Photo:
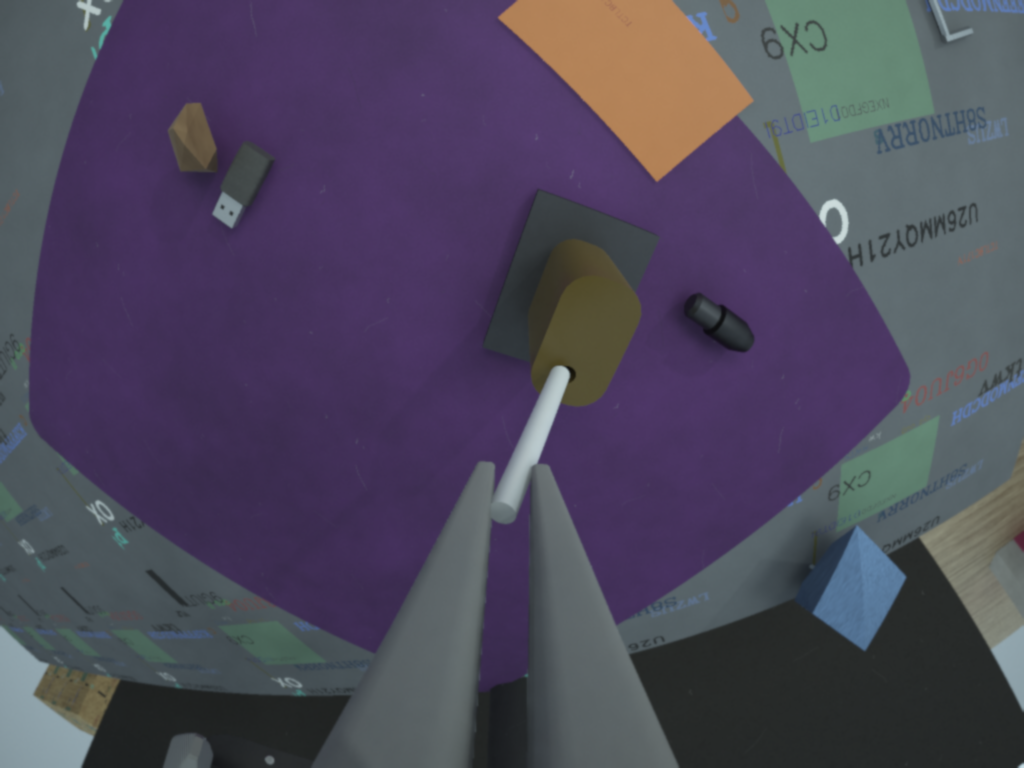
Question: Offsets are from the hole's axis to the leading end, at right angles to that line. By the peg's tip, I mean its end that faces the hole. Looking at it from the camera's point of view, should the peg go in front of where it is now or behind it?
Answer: behind
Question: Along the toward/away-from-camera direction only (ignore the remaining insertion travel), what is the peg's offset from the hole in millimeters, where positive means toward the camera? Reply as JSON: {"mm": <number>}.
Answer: {"mm": 1.9}
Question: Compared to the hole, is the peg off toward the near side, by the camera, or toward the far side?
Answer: Toward the near side, 1.9 mm.
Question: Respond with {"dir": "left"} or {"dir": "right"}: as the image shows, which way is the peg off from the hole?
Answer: {"dir": "left"}
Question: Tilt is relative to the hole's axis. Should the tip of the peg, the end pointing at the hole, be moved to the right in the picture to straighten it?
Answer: No
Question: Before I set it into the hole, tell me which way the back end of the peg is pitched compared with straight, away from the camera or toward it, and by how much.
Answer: Toward the camera by 3.9°
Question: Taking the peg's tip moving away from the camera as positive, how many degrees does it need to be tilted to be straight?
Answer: -3.9°
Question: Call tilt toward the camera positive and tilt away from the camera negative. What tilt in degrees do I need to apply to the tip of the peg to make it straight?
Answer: +3.9°
